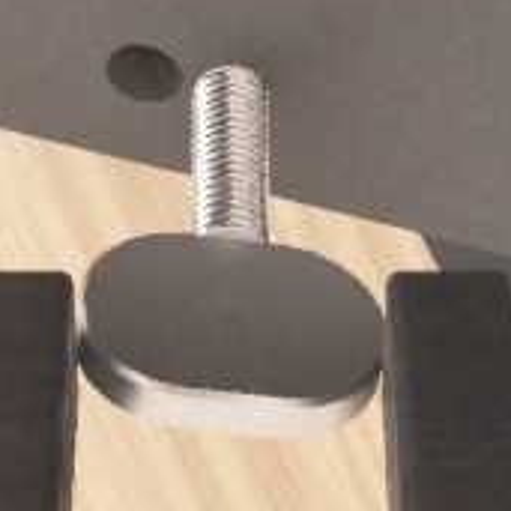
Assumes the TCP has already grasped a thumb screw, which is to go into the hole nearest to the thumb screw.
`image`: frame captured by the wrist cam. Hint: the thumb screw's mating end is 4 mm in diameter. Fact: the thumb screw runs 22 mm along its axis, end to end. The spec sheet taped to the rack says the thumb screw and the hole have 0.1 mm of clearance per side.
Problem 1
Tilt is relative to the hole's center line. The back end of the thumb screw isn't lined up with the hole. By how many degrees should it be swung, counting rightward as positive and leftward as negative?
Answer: -9.8°
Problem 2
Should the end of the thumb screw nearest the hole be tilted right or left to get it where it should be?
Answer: right
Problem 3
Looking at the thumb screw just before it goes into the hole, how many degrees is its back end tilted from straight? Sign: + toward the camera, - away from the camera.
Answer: +6.0°
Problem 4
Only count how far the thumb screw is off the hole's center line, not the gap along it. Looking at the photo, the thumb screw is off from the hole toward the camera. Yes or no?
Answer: Yes
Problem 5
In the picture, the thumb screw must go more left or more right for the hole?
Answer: More left
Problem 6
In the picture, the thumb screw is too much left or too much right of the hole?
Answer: Too much right
